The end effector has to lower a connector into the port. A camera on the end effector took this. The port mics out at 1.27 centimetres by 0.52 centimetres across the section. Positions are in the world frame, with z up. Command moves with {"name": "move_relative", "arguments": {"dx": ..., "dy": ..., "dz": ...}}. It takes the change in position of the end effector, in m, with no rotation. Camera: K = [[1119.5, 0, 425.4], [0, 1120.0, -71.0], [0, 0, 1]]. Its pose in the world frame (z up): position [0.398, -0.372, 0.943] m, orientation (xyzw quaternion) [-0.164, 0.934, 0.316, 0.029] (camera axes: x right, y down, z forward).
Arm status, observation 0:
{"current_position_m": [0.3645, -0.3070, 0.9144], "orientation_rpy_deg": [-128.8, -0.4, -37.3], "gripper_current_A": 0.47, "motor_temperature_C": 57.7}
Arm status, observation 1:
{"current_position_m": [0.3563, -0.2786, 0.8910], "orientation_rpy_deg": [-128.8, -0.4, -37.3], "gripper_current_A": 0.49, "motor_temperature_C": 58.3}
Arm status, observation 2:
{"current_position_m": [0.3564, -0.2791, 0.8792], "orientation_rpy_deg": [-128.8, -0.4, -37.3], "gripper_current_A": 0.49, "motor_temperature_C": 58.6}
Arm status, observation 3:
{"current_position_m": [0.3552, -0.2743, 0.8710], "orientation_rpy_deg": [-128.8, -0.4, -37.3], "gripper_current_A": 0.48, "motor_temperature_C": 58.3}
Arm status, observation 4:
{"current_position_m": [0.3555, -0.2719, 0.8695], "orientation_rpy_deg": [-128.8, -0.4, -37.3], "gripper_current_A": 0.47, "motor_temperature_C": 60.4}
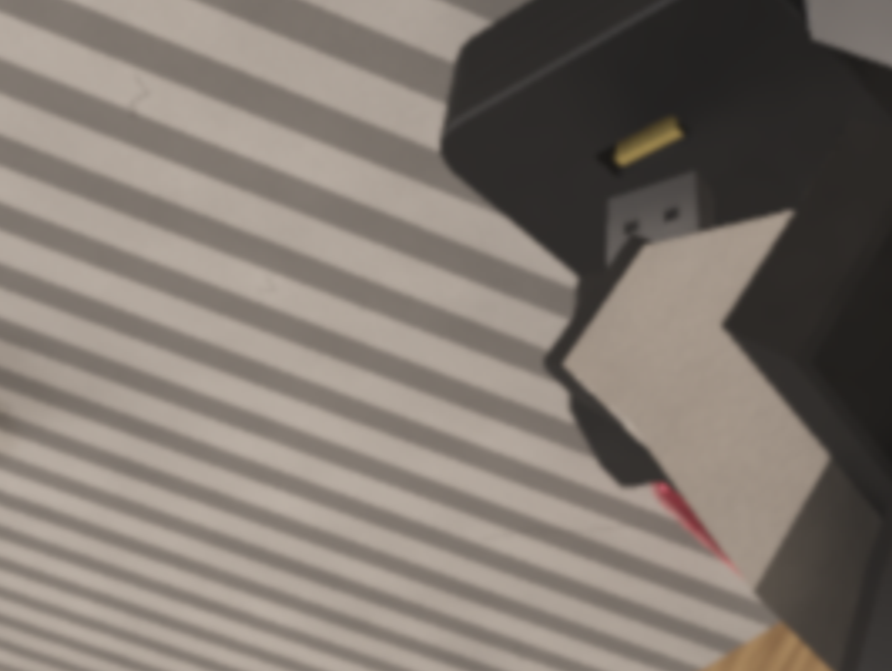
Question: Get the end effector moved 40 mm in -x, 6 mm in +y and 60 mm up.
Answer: {"name": "move_relative", "arguments": {"dx": -0.0400, "dy": 0.0060, "dz": 0.0600}}
